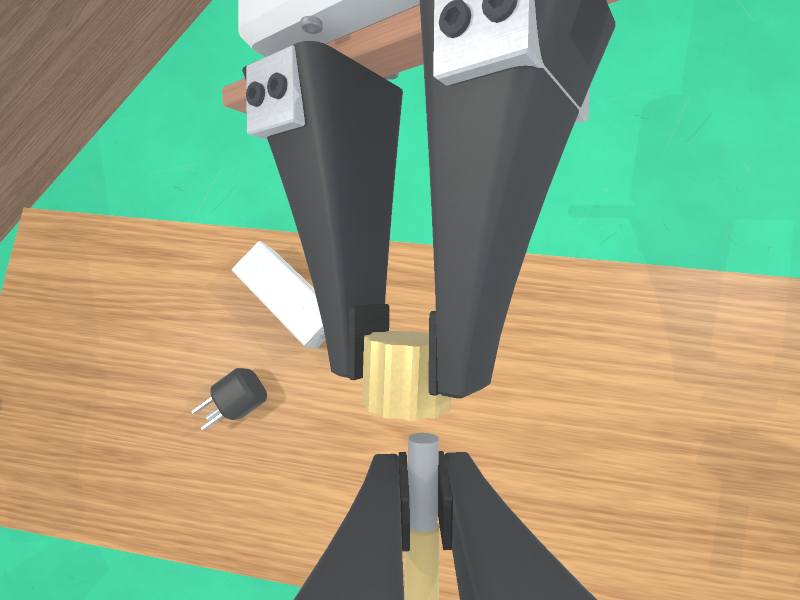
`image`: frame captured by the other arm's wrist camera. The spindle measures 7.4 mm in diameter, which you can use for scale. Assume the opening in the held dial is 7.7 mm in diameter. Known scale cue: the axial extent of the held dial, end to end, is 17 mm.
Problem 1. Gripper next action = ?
Swing the held dial's back end 2° to the left, pivoting on its leading end. Shift the held dial 4 mm to the right. Then guide it straight on.
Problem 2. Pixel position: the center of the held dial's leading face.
(406, 404)
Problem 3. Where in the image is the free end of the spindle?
(423, 438)
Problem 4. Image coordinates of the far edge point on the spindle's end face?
(423, 432)
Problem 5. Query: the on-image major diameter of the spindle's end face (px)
30 px
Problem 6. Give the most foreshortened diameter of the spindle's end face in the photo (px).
11 px
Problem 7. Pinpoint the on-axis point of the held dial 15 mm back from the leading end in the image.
(408, 344)
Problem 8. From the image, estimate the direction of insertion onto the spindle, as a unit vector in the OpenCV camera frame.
[-0.01, 1.00, 0.05]
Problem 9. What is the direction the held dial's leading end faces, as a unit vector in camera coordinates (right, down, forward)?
[-0.04, 1.00, 0.09]
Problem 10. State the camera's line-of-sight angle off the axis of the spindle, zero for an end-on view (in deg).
70°
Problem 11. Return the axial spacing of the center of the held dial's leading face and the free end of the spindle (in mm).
8 mm
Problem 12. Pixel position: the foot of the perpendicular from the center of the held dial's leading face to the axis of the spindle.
(423, 405)
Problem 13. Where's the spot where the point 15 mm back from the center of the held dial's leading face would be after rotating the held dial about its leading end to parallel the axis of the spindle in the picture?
(406, 343)
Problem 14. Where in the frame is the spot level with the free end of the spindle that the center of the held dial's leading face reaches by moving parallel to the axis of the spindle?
(405, 437)
